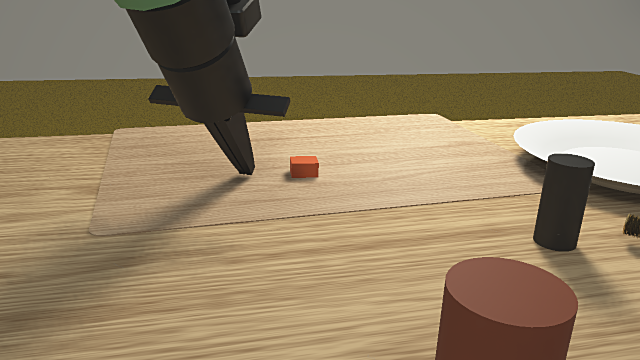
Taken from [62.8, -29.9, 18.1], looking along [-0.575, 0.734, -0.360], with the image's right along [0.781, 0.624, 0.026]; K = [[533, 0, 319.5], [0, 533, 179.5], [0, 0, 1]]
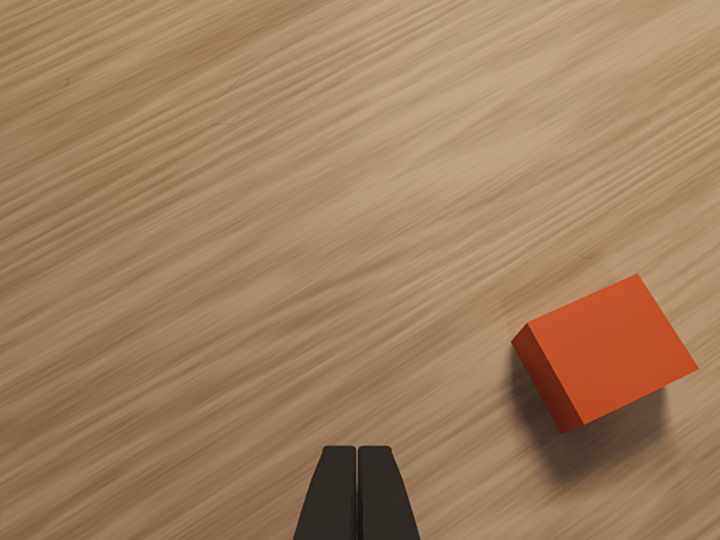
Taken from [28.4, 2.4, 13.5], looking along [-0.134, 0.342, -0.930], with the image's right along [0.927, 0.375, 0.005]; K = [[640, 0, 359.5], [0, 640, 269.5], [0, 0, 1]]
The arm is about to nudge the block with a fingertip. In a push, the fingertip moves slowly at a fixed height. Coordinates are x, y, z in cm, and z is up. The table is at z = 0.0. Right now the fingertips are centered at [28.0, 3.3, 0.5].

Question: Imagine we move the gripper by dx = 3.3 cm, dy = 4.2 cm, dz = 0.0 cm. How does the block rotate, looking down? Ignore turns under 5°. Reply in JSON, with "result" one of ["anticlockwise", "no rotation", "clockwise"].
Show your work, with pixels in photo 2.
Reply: The push goes from [357, 470] to [576, 339].
In photo 2, it goes mostly right.
The center of mass is at [599, 354]. Projected to the push's height, it's at [595, 357].
The push's line passes above the center of mass.
Pushing right, above the center of mass, turns it clockwise.
Answer: {"result": "clockwise"}
